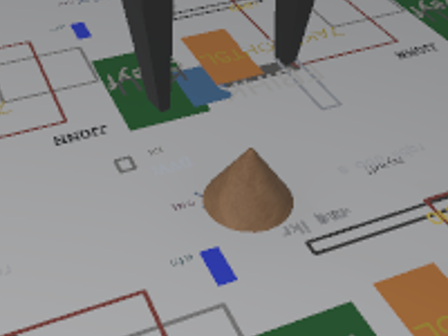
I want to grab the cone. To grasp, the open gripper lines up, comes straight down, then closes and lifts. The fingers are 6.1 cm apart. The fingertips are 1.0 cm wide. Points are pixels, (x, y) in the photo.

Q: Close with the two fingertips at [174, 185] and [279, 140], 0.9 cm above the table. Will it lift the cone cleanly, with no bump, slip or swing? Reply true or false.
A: false
